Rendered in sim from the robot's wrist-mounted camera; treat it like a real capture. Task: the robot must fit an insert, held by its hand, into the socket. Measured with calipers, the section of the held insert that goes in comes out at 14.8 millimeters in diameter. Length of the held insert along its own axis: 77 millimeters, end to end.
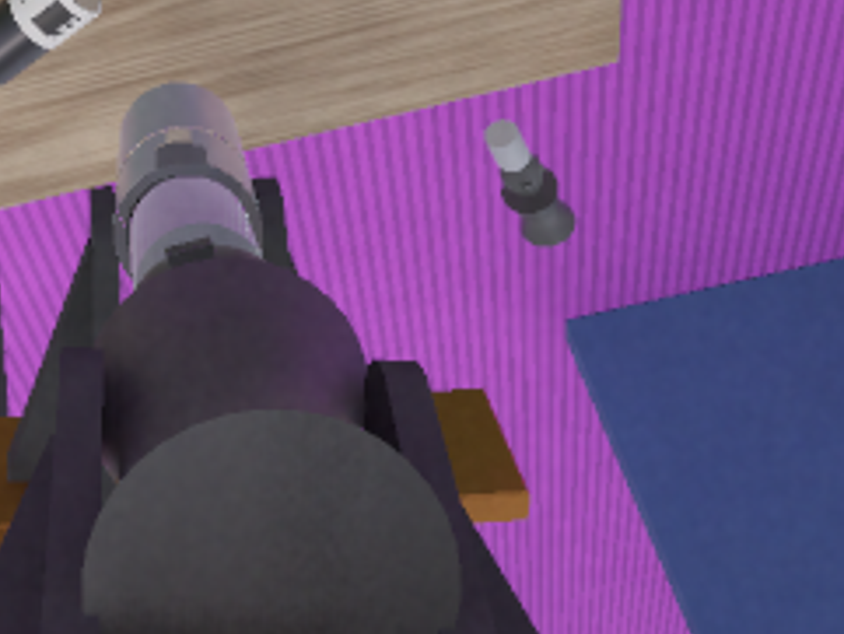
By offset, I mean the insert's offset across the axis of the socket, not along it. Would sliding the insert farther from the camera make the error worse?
No

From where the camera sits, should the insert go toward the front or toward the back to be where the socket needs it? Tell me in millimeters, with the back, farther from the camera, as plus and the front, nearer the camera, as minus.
+3 mm
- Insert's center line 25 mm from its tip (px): (206, 307)
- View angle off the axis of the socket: 19°

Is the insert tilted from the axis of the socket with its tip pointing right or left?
Left

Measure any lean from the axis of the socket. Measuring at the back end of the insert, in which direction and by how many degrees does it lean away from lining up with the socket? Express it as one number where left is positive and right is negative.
-2°
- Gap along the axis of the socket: 8 mm
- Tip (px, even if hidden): (188, 232)
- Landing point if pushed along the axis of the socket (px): (186, 211)
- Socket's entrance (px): (188, 234)
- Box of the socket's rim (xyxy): [126, 174, 250, 294]
